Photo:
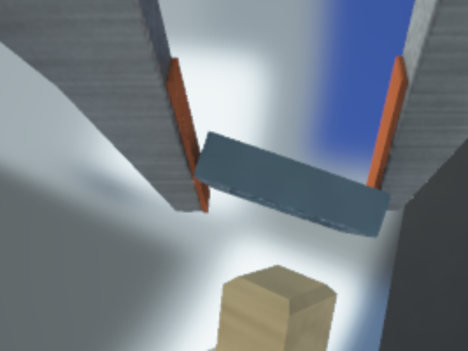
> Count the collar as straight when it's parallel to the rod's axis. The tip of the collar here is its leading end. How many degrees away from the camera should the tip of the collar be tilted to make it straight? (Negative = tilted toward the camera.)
15°
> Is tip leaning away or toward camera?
toward
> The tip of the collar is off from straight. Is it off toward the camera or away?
toward
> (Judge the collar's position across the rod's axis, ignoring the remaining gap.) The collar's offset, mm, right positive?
-2.2 mm
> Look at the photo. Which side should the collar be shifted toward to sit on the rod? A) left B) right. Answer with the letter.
B
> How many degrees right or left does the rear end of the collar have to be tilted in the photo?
10° left.
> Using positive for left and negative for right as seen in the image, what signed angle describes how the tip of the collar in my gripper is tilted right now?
10°
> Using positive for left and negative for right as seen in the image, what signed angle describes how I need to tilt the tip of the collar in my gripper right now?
-10°
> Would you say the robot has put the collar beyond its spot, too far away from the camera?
Yes
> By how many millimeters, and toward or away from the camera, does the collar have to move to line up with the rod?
4.4 mm toward the camera.
